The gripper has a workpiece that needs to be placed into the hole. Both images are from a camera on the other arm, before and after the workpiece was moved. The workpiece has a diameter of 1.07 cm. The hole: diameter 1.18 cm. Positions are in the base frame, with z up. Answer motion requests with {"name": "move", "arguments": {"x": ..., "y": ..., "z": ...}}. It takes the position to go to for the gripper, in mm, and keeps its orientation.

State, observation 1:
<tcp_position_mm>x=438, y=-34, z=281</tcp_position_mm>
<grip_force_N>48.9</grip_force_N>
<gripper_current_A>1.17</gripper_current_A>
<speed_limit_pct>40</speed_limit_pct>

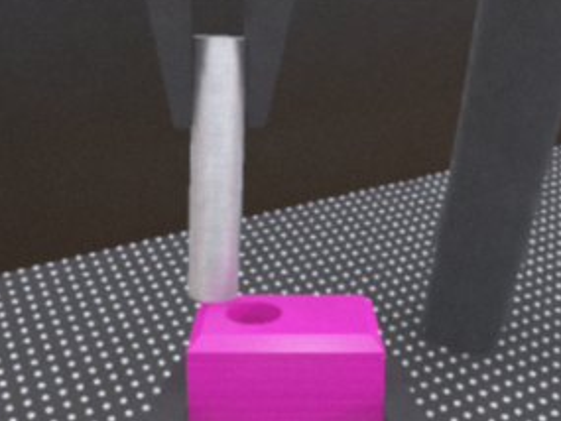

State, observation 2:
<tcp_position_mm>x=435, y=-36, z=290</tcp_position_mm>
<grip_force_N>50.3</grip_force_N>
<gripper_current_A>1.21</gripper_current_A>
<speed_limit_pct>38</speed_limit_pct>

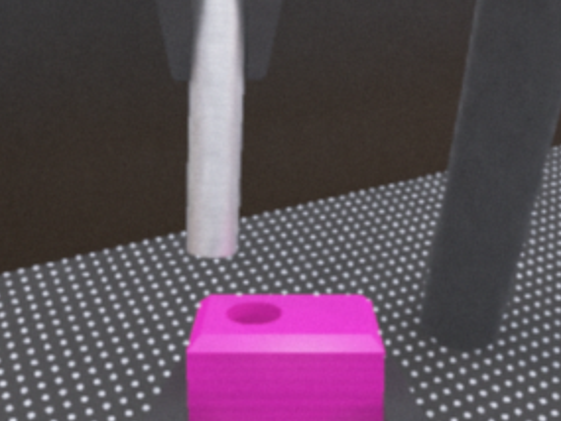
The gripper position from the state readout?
x=435, y=-36, z=290
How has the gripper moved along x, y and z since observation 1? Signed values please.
x=-3, y=-2, z=9
